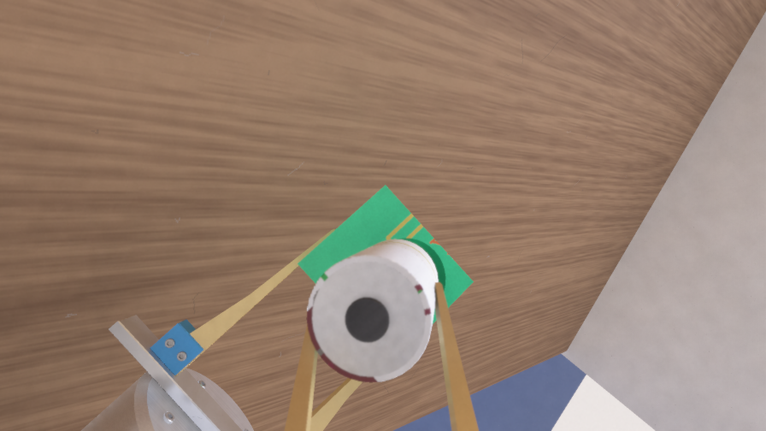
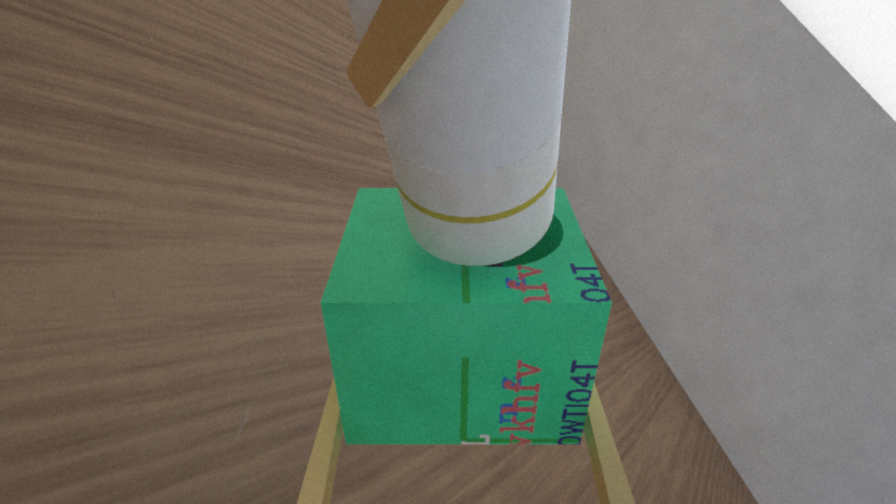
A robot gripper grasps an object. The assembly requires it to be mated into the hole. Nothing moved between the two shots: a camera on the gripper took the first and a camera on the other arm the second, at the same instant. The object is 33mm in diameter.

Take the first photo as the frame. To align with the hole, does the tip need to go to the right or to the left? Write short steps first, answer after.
Tip at (396, 280), hole at (406, 278)
Gap along the axis ≈ 8.0 mm
Pushed straight in, it lands at (392, 280)
Its miss has a component of 14.2 px to the left
Scale that way ≈ 2.34 px/mm
Offset = 14.2 / 2.34 = 6.1 mm
Answer: right
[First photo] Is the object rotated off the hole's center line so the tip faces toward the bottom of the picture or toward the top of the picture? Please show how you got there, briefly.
Tip at (396, 280)
50 mm back along its center line: (374, 309)
If it were straight, that would be at (431, 283)
The difference has a component of 26.3 px toward the bottom of the picture
At about 3.59 px/mm, that's 26.3 / 3.59 = 7.3 mm
Its tail end leans asin(7.3 / 50) = 8° that way, so its tip points toward the top of the picture
Answer: up
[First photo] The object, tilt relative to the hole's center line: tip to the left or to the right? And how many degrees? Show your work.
Tip at (396, 280)
50 mm back along its center line: (374, 309)
If it were straight, that would be at (431, 283)
The difference has a component of 54.2 px to the left
At about 3.44 px/mm, that's 54.2 / 3.44 = 15.8 mm
Its tail end leans asin(15.8 / 50) = 18° that way, so its tip points to the right
Answer: right, 18 degrees
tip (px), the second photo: (478, 206)
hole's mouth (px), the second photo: (492, 226)
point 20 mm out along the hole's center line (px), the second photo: (496, 148)
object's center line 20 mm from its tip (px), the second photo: (472, 137)
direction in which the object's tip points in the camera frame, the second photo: [0.11, 0.61, 0.79]
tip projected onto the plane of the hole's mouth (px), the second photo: (477, 236)
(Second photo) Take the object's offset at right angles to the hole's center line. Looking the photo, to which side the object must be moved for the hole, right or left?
Right
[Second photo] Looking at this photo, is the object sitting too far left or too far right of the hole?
It's sitting too far left.
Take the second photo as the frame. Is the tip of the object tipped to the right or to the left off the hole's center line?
right
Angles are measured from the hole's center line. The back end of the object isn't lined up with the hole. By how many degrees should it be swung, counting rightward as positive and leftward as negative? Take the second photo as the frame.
+5°
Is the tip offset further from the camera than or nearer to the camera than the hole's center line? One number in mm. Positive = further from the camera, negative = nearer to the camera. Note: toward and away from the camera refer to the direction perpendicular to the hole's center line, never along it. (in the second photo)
-5.1
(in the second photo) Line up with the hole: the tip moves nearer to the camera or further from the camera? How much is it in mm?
further, 5.1 mm
